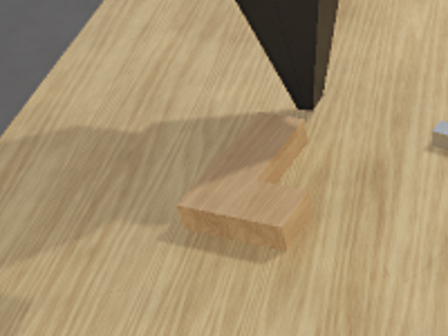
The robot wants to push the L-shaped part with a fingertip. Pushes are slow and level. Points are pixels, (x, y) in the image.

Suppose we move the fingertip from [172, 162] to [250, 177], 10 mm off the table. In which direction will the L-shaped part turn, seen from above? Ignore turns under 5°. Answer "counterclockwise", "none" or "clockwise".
none
